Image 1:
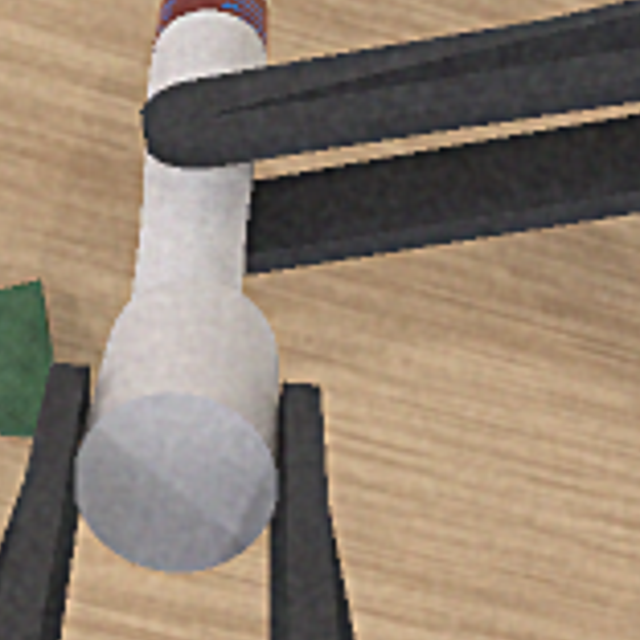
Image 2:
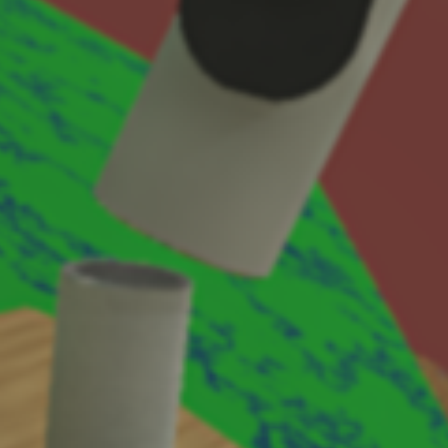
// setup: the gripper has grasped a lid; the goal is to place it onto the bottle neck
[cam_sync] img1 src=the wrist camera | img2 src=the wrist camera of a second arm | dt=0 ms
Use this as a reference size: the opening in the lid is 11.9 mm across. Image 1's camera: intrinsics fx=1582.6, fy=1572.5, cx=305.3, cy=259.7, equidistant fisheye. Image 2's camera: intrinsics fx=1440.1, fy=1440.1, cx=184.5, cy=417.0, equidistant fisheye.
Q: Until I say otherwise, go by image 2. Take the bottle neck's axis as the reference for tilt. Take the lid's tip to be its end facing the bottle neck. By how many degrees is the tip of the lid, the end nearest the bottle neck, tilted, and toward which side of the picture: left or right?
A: 19° to the left
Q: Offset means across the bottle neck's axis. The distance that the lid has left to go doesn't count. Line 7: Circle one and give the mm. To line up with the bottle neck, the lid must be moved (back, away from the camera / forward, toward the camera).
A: Back, away from the camera, 2 mm
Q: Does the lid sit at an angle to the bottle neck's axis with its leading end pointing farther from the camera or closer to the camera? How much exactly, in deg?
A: 1 degree farther
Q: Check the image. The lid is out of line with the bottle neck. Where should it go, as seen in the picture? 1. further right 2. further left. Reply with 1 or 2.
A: 2
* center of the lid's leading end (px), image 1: (192, 357)
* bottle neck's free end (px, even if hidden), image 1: (181, 362)
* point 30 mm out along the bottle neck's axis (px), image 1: (161, 592)
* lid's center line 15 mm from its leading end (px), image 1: (183, 423)
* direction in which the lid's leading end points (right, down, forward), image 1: [-0.01, -0.33, 0.95]
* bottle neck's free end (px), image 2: (126, 273)
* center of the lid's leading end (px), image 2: (180, 233)
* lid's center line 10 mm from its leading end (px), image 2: (232, 127)
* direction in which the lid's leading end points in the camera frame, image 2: [-0.43, 0.86, 0.29]
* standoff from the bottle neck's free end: 4 mm
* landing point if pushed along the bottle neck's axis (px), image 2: (175, 282)
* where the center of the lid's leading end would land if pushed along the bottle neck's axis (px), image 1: (194, 329)
